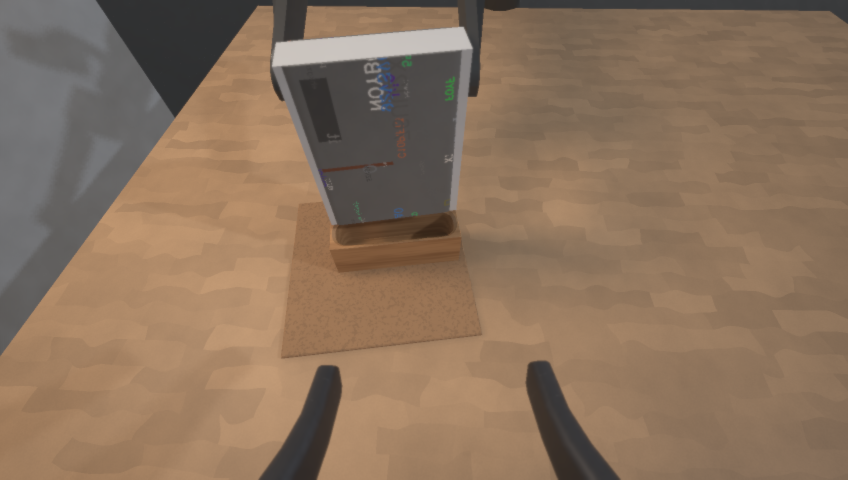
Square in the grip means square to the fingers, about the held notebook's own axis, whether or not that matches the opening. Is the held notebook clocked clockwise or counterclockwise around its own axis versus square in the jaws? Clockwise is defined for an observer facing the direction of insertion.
counterclockwise
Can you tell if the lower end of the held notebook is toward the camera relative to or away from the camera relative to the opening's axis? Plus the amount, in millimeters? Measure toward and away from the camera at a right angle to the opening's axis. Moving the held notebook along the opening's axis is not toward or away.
away, 3 mm
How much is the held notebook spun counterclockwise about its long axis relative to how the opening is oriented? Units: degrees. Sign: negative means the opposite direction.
1.8
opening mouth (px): x=394, y=226
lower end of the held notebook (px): x=392, y=206
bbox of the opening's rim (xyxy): [335, 210, 453, 243]
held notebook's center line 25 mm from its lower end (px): x=389, y=179
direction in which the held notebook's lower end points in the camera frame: [0.01, 0.56, 0.83]
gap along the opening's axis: 18 mm
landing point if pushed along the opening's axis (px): x=394, y=223
